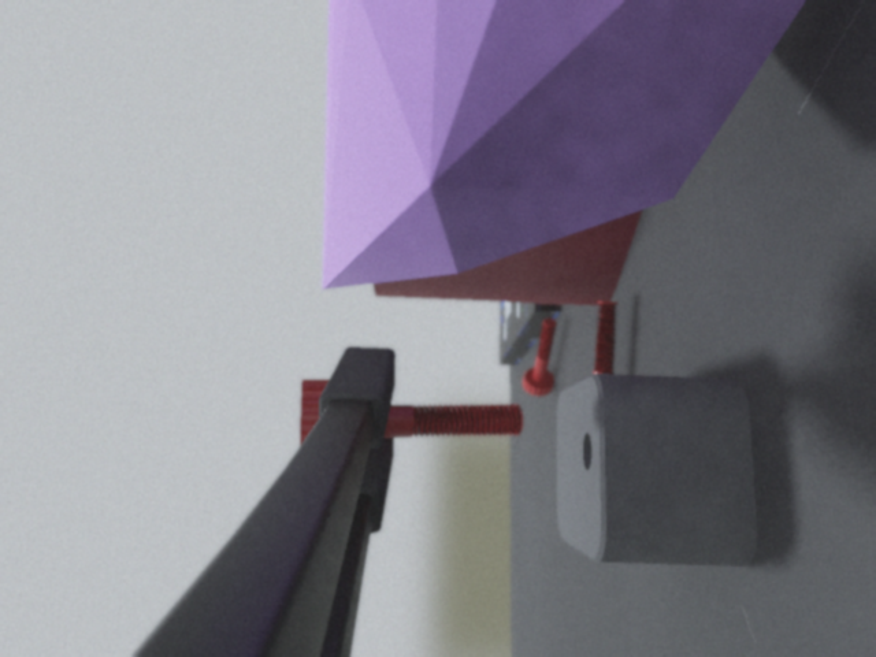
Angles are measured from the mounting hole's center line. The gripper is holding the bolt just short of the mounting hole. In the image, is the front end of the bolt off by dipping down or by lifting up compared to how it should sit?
up
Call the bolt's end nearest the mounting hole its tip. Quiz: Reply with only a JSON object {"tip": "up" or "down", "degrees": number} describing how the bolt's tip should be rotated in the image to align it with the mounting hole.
{"tip": "down", "degrees": 3}
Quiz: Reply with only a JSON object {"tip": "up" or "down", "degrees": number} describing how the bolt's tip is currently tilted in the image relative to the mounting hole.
{"tip": "up", "degrees": 3}
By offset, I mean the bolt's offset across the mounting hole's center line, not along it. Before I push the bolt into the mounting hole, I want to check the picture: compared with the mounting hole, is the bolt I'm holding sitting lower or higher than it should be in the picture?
higher
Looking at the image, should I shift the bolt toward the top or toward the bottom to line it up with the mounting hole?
Shift it toward the bottom of the image.
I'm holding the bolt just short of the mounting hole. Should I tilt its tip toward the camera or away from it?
Toward the camera.
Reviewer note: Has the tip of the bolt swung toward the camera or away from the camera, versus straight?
The tip has swung 11° away from the camera.
